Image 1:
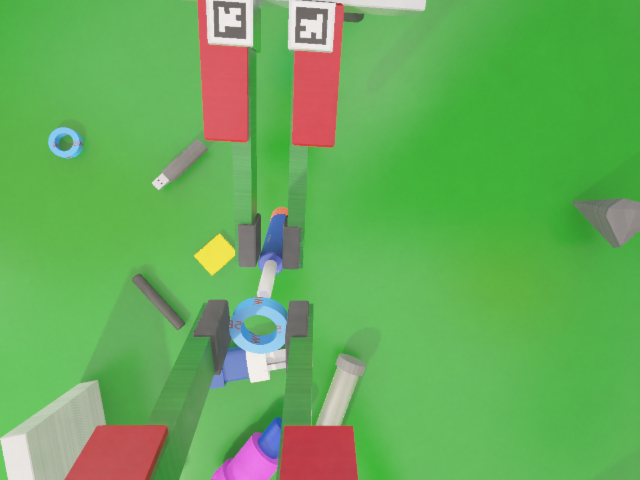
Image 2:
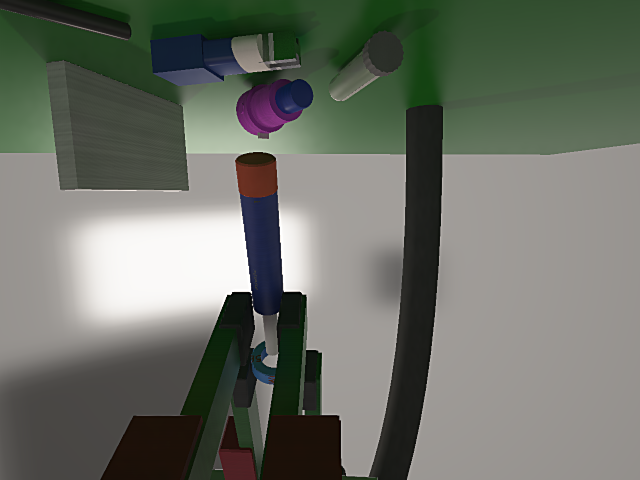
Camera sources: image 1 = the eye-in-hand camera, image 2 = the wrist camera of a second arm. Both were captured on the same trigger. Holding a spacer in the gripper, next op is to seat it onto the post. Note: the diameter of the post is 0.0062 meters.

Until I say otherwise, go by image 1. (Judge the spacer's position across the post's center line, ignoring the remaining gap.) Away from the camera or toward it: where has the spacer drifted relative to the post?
Away from it
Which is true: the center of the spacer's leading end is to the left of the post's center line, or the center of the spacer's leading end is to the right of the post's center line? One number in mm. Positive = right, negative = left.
+1.4
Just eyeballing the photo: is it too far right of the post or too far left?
It's too far right.
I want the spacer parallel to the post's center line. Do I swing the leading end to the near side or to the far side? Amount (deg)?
1° to the near side
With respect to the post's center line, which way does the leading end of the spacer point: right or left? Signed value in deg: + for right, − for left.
+1
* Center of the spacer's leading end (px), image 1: [261, 321]
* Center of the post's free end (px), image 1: [263, 295]
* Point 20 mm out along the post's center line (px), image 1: [257, 324]
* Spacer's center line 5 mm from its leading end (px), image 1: [259, 328]
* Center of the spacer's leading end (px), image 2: [276, 355]
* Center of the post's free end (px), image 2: [273, 351]
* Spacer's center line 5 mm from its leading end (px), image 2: [276, 362]
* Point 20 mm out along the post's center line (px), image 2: [275, 380]
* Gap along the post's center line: 9.6 mm
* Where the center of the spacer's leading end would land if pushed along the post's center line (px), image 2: [275, 341]
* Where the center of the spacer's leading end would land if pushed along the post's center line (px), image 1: [264, 307]
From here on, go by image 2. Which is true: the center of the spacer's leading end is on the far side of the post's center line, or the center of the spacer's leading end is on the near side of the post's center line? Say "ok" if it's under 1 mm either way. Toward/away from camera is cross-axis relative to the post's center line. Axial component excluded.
Far side
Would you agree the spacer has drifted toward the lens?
No
